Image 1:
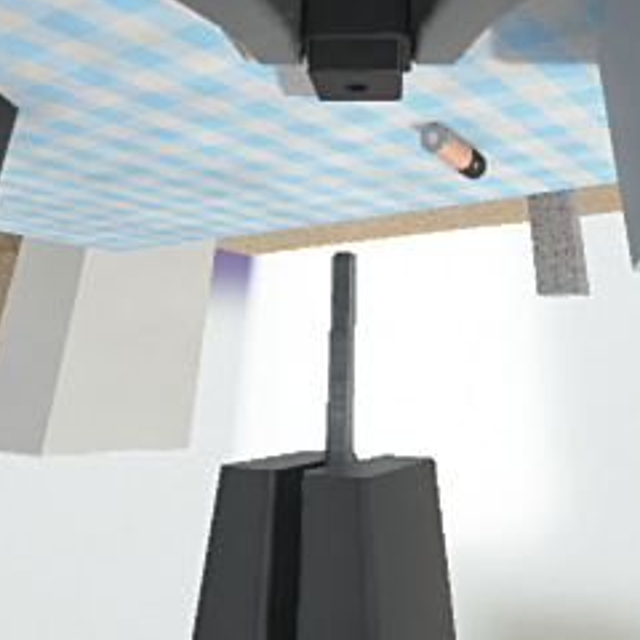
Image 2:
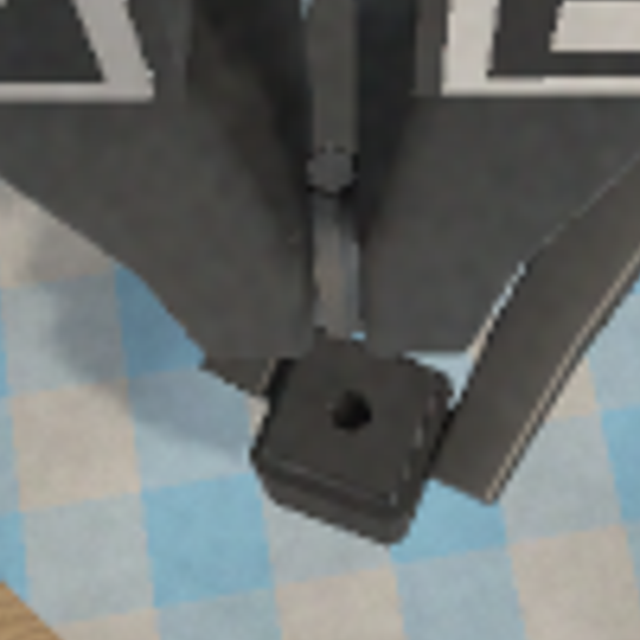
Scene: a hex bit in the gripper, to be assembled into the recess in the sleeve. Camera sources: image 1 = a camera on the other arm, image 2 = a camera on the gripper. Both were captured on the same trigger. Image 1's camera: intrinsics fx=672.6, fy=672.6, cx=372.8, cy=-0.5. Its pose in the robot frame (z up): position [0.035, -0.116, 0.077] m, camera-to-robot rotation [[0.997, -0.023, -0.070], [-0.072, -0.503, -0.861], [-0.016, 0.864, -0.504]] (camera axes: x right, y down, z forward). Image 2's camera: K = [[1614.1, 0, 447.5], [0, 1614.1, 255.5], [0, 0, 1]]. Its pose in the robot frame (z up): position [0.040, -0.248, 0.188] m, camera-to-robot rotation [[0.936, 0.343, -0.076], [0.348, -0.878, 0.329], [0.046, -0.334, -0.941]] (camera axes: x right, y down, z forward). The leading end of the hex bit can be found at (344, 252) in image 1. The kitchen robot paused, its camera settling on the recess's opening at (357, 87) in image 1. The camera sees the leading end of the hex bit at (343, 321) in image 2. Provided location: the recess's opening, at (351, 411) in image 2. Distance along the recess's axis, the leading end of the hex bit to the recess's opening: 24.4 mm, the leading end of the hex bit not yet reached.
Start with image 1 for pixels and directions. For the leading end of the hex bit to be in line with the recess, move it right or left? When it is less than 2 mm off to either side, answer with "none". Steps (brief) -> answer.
Tip at (344, 252), recess at (357, 87)
Gap along the axis ≈ 24.4 mm
Pushed straight in, it lands at (349, 82)
Its miss has a component of 7.7 px left
Scale that way ≈ 6.5 px/mm
Offset = 7.7 / 6.5 = 1.2 mm
Answer: none

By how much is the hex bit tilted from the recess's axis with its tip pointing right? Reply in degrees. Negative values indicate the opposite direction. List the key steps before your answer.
Tip at (344, 252)
20 mm back along its center line: (339, 426)
If it were straight, that would be at (339, 426)
The difference has a component of 0.1 px right
At about 8.24 px/mm, that's 0.1 / 8.24 = 0.0 mm
Its back end leans asin(0.0 / 20) = 0° that way
Answer: 0

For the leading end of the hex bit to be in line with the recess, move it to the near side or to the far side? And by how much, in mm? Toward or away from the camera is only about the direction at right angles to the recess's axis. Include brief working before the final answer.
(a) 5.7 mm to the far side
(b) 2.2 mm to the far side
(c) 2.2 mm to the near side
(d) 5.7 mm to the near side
Tip at (344, 252), recess at (357, 87)
Gap along the axis ≈ 24.4 mm
Pushed straight in, it lands at (349, 82)
Its miss has a component of 5.0 px to the near side
Scale that way ≈ 2.3 px/mm
Offset = 5.0 / 2.3 = 2.2 mm
Answer: b

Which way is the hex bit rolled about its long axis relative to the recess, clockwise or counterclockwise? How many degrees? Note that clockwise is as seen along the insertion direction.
Hard to tell from this view: probably between 10° clockwise and 30° counterclockwise. A closer look or another angle would help.

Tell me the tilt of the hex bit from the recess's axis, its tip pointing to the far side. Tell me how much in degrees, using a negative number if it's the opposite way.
+1

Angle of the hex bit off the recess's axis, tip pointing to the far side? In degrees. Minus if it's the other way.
+1
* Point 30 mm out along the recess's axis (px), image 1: (352, 298)
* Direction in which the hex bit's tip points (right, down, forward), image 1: [0.01, -0.88, 0.48]
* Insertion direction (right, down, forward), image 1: [0.01, -0.88, 0.47]
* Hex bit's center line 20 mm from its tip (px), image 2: (337, 246)
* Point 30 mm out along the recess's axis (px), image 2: (341, 333)
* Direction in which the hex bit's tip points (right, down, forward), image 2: [-0.04, 0.30, 0.95]
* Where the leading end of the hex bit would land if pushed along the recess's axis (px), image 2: (350, 386)
